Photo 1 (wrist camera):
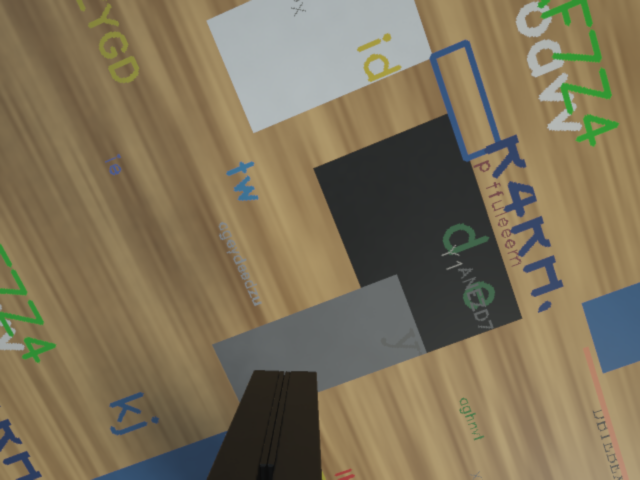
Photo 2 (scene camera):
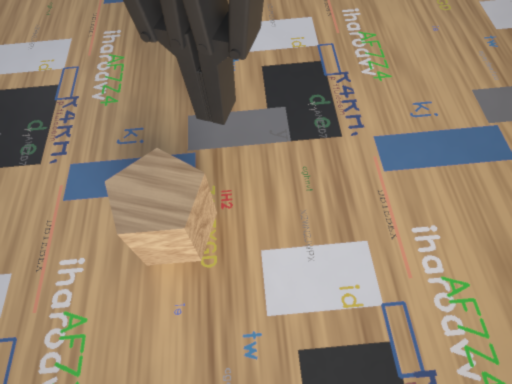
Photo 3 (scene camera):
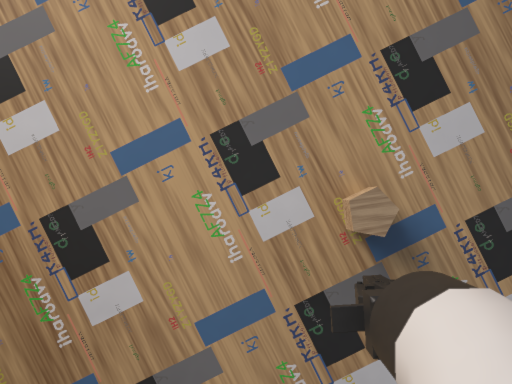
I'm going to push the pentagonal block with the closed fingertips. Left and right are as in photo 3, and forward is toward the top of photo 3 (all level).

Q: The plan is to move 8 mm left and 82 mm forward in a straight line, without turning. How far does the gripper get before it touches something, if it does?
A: About 38 mm
